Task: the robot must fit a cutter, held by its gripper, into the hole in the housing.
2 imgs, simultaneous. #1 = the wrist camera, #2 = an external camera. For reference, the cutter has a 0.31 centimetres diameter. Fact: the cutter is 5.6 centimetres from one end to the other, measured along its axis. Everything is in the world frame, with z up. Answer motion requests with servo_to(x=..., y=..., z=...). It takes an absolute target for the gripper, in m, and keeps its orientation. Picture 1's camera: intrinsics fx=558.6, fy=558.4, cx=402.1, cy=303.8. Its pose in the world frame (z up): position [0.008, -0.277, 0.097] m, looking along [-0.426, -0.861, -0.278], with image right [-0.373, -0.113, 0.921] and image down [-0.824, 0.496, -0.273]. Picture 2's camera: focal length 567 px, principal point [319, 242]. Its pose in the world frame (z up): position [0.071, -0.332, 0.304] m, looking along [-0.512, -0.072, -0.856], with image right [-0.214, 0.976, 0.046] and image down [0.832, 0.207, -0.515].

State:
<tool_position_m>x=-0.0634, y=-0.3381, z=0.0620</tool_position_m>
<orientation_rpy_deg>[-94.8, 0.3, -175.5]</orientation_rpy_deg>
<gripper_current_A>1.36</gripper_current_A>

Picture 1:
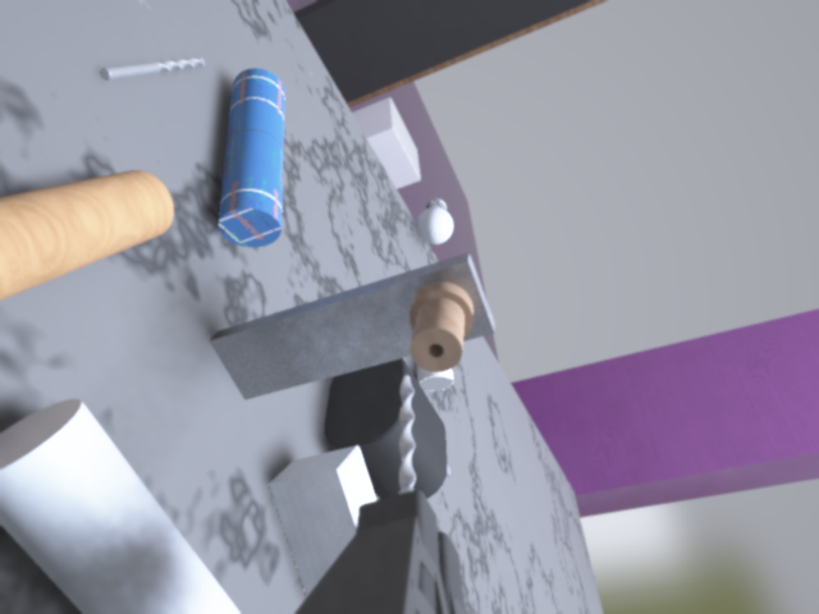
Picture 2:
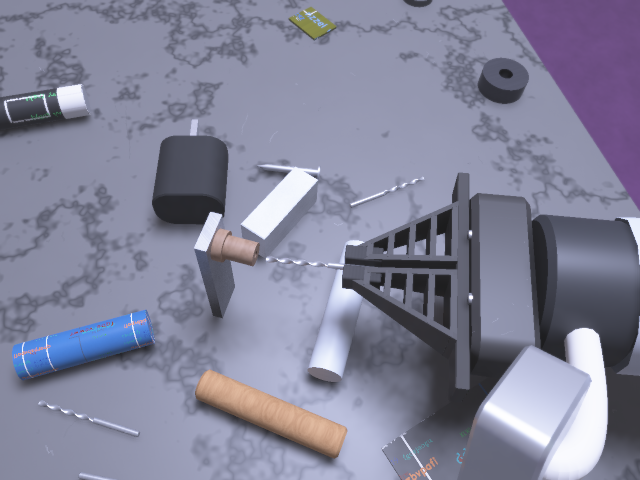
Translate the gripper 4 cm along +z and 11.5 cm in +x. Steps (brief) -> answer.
Now at x=-0.0634, y=-0.3381, z=0.0620
Move by x=0.1150, y=0.0000, z=0.0400
x: -0.0634 + 0.1150 = 0.0516
y: -0.3381 + 0.0000 = -0.3381
z: 0.0620 + 0.0400 = 0.1020
Final answer: servo_to(x=0.0516, y=-0.3381, z=0.1020)
